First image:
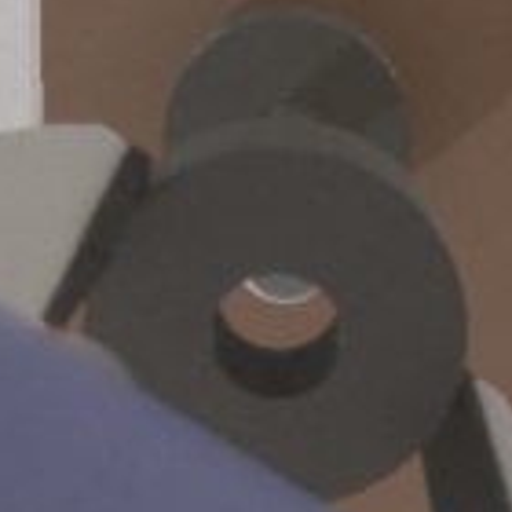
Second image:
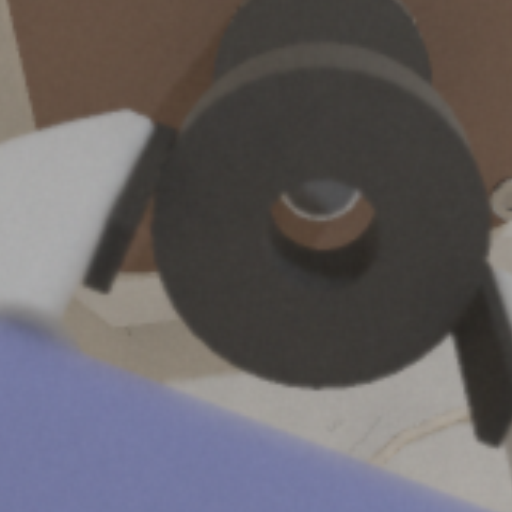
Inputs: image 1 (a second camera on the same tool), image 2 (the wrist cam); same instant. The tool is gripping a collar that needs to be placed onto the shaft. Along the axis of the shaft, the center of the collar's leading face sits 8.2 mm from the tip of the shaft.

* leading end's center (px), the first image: (279, 292)
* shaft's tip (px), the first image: (285, 259)
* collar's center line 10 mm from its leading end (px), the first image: (277, 331)
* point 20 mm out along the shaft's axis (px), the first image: (283, 333)
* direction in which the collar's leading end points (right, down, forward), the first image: [-0.04, -0.40, 0.92]
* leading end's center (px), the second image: (322, 198)
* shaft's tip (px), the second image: (319, 180)
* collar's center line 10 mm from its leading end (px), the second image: (322, 231)
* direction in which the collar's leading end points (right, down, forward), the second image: [-0.04, -0.40, 0.92]
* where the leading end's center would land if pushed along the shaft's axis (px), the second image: (323, 175)
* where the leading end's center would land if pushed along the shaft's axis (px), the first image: (280, 264)

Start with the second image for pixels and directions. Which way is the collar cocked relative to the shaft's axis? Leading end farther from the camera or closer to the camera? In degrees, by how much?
0 deg

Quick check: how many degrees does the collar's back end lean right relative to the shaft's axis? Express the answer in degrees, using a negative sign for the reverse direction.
0

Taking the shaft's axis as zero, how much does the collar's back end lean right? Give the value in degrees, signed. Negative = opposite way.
0
